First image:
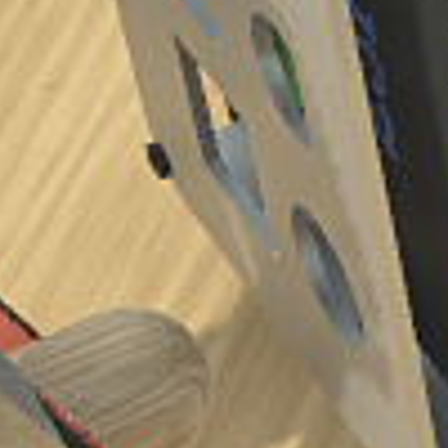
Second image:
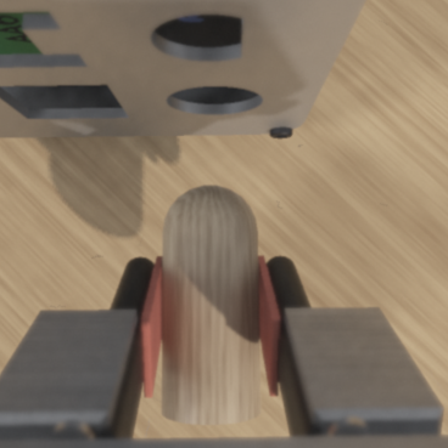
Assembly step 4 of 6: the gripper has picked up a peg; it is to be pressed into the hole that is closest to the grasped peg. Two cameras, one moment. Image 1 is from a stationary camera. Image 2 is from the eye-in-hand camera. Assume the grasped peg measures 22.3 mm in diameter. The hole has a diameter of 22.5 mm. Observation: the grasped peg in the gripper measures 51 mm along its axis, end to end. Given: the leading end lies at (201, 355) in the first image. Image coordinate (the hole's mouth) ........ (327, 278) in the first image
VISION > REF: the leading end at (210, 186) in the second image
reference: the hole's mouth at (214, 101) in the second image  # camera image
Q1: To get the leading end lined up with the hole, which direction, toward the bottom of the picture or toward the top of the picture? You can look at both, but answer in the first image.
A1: up
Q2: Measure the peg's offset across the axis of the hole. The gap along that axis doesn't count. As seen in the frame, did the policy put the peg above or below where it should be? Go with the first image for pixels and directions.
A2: Below
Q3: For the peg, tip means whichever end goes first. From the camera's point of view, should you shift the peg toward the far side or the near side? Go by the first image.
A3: The near side
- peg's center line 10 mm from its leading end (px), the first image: (134, 385)
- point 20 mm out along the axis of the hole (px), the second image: (215, 185)
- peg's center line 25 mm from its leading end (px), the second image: (210, 293)
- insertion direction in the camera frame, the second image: [-0.01, -0.99, 0.14]
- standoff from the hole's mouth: 19.4 mm
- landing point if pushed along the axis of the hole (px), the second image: (209, 107)
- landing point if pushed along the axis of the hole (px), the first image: (328, 297)
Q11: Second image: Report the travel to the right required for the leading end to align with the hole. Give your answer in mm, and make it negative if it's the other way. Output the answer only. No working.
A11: +1.2
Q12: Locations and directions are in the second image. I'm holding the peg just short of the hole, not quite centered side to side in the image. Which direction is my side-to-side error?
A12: Leftward.
